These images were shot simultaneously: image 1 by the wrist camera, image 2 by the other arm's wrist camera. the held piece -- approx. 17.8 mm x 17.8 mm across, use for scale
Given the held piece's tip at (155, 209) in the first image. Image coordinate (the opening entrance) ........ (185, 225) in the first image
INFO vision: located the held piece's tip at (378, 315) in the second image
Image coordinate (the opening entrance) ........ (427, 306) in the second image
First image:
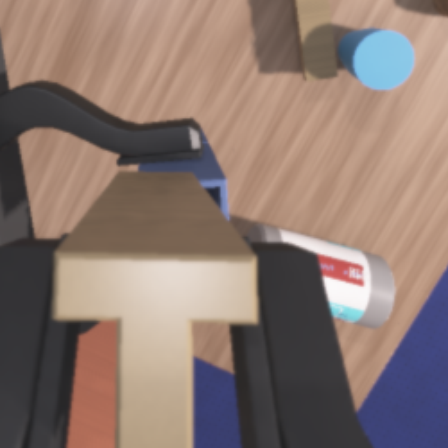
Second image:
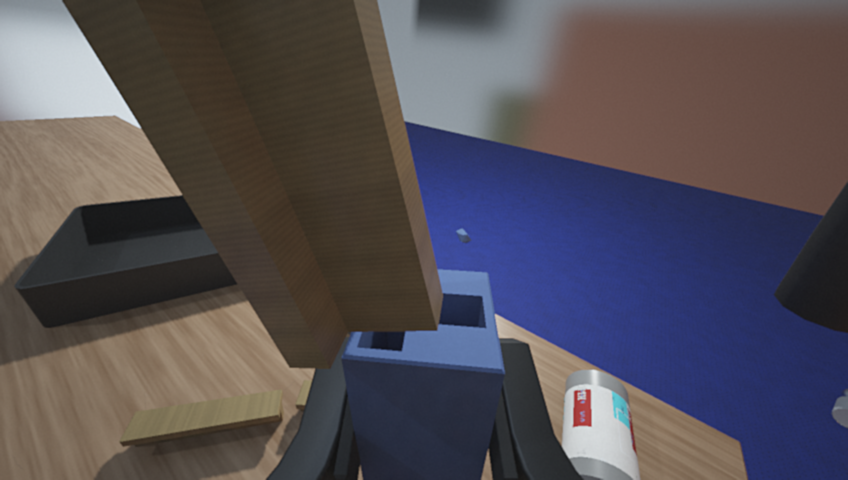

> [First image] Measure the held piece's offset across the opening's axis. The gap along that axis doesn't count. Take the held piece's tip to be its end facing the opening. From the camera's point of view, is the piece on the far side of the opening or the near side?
The near side
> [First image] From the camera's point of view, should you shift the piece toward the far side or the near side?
The far side
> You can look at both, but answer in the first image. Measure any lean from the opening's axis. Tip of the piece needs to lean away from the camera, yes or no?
No
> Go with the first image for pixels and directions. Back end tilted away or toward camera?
toward
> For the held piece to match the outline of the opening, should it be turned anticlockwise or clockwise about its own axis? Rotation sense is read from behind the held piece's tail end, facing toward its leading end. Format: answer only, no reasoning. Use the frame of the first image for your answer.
Anticlockwise
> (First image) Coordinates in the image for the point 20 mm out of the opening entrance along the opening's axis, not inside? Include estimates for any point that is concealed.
(192, 263)
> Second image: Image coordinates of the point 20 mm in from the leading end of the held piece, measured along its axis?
(329, 182)
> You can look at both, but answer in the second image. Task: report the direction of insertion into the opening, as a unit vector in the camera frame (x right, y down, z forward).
[0.00, 0.87, 0.49]
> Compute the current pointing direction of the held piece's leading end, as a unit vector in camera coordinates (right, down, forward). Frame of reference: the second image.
[0.21, 0.86, 0.46]
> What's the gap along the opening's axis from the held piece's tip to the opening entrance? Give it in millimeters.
4.3 mm
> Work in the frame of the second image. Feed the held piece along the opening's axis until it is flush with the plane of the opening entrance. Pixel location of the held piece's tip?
(380, 337)
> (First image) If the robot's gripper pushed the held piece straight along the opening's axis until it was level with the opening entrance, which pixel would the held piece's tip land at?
(154, 202)
